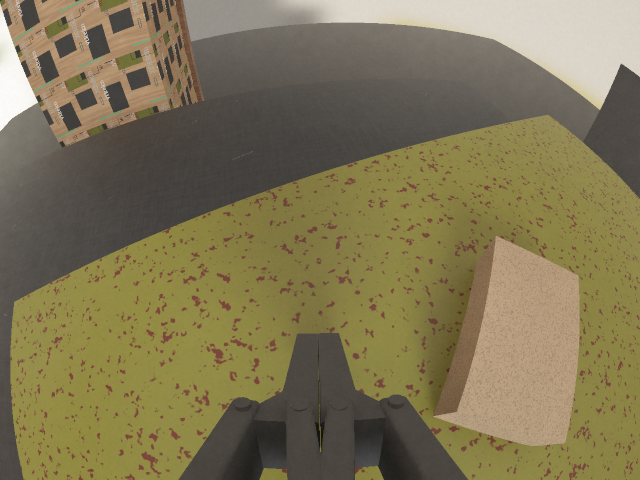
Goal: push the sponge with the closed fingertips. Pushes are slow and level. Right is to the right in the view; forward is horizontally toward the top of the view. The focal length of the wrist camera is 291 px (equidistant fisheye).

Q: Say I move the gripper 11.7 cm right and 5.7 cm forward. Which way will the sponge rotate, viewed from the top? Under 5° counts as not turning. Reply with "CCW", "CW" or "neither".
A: CW

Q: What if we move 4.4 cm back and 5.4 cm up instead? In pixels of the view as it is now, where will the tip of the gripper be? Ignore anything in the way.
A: (317, 478)
